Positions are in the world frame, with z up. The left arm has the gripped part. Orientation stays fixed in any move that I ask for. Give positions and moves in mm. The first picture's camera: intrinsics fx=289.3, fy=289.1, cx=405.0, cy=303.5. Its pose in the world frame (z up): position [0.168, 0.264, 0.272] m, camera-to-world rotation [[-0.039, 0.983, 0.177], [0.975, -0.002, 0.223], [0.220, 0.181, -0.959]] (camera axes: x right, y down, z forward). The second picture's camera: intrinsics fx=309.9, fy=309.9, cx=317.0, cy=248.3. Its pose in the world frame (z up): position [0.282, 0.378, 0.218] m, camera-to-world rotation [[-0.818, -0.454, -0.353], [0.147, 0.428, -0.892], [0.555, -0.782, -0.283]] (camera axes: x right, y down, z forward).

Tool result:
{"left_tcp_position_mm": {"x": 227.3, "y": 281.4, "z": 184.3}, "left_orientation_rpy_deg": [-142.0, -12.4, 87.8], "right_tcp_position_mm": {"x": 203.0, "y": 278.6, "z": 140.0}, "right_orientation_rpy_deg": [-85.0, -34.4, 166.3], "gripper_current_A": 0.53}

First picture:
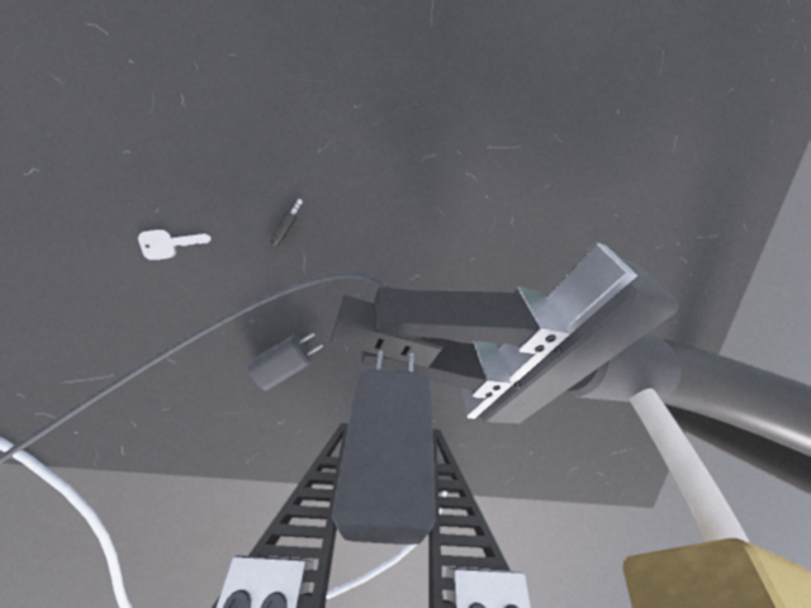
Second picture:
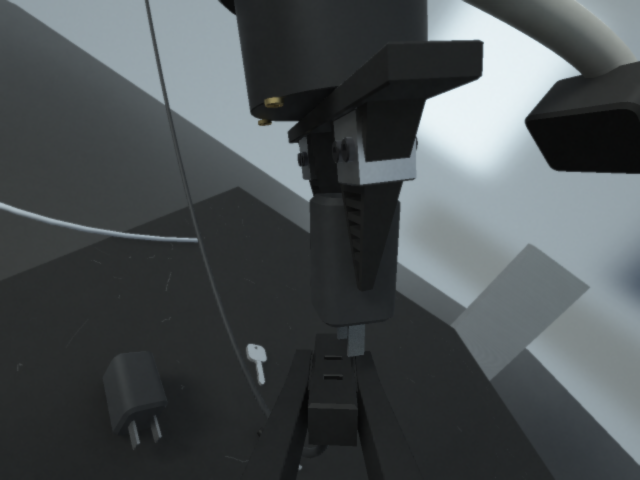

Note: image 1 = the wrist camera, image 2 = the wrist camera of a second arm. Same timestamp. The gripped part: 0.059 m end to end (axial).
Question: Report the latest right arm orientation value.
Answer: [-85.0, -34.4, 166.3]
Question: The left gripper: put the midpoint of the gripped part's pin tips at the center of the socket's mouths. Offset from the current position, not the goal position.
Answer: {"x": 0.2, "y": 0.6, "z": -11.4}
